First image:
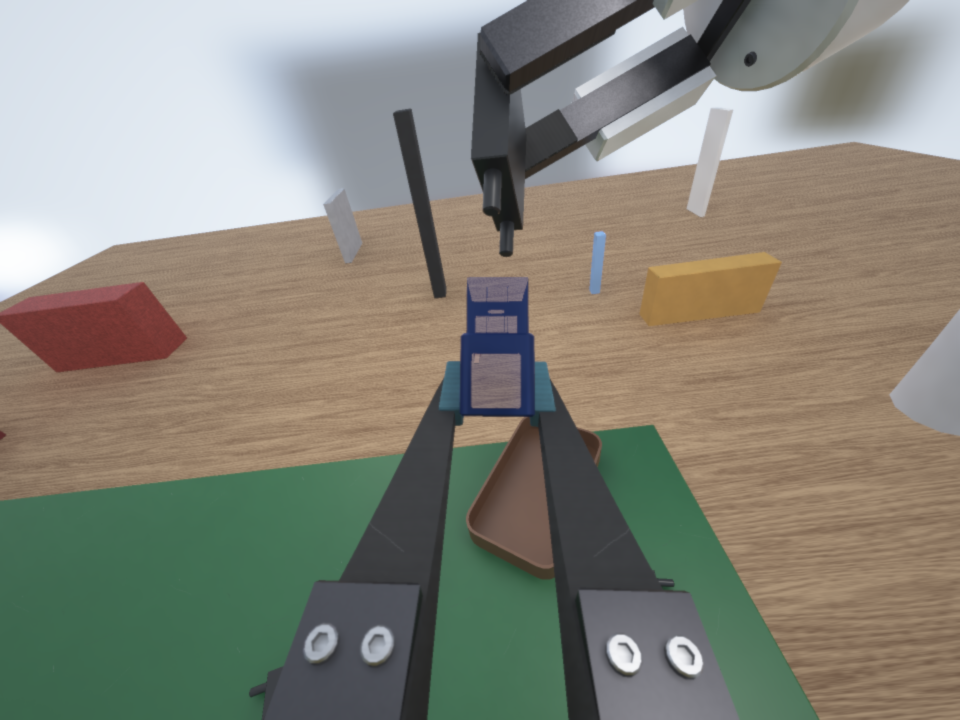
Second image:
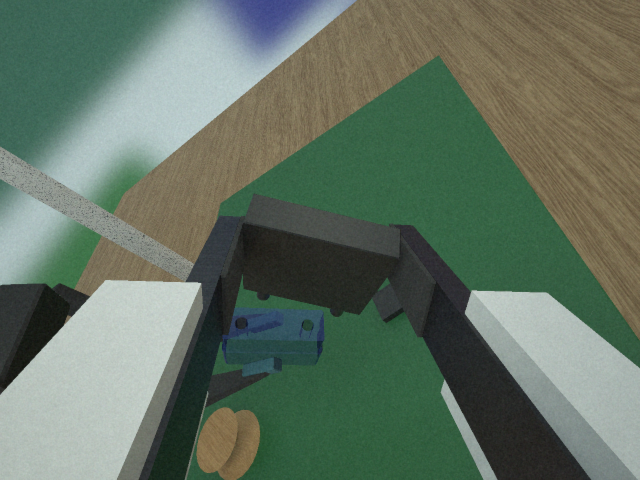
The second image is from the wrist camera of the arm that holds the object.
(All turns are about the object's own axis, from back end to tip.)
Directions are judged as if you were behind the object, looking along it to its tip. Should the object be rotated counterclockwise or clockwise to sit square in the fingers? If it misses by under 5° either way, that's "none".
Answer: Counterclockwise
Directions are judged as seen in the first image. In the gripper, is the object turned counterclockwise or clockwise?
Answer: Counterclockwise
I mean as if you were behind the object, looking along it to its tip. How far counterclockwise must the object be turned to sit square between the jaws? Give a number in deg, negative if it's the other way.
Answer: 11
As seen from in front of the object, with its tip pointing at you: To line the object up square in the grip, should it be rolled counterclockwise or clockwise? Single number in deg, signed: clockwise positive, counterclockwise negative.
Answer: 11
